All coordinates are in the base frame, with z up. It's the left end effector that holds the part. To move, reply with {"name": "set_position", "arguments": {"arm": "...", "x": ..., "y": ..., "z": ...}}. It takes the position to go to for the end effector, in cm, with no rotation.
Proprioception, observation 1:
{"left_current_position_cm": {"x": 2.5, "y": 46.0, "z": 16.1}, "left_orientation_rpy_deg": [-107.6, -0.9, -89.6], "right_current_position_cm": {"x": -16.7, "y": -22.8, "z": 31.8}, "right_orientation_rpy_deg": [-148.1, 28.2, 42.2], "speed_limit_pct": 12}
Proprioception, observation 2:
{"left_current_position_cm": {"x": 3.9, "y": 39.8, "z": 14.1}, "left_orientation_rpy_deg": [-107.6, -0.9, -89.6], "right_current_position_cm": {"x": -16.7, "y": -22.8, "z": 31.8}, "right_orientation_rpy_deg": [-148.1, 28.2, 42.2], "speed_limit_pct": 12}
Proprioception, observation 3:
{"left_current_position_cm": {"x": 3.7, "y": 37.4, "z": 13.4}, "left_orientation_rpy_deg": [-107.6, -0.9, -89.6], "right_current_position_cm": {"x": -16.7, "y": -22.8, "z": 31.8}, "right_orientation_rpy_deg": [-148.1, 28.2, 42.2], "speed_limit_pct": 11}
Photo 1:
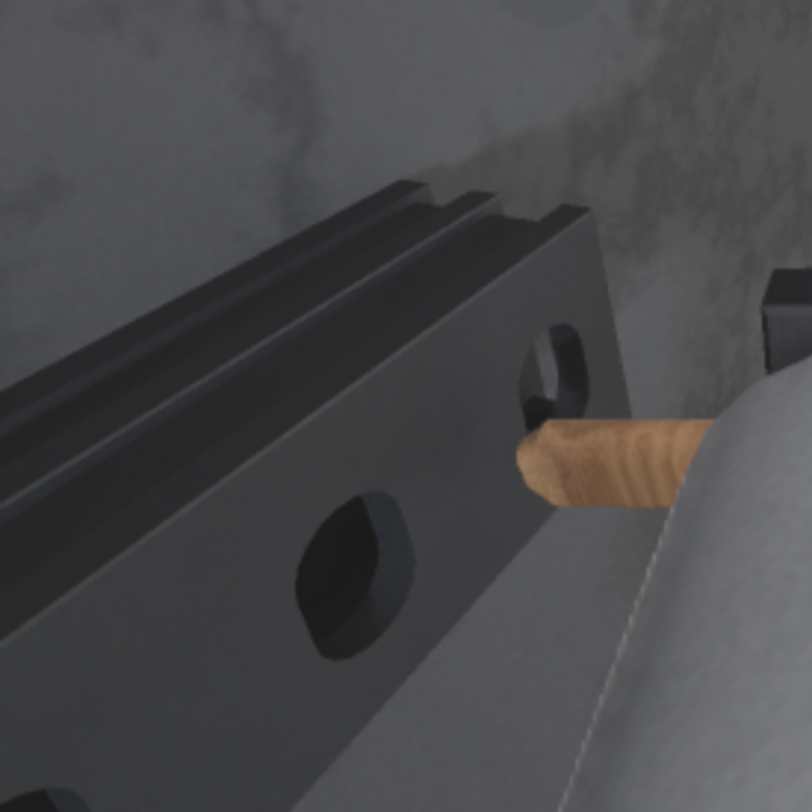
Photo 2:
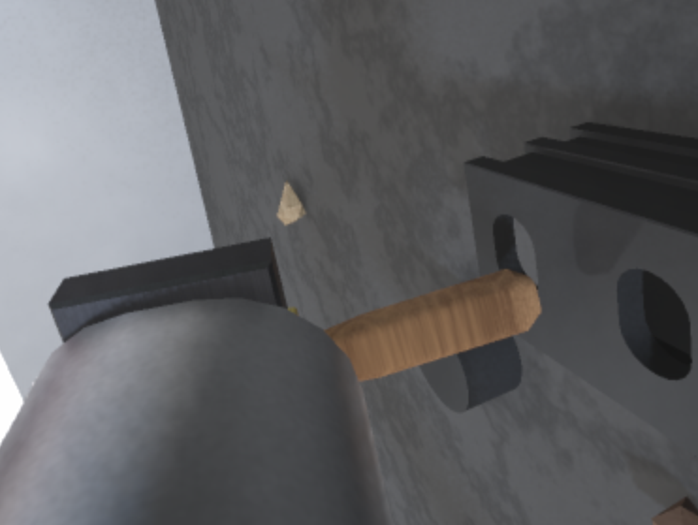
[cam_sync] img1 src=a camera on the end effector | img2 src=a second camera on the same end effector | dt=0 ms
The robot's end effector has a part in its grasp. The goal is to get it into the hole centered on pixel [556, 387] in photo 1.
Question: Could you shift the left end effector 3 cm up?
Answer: {"name": "set_position", "arguments": {"arm": "left", "x": 3.7, "y": 37.4, "z": 16.4}}
